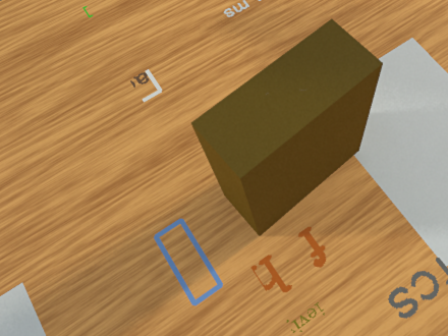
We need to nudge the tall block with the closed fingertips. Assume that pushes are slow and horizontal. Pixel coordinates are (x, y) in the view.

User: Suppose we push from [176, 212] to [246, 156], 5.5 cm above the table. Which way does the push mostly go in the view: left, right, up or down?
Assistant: right

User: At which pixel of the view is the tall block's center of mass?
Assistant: [291, 139]

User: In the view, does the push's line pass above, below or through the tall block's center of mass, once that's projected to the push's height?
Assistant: Through it

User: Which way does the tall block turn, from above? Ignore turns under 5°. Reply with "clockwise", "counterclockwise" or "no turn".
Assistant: no turn
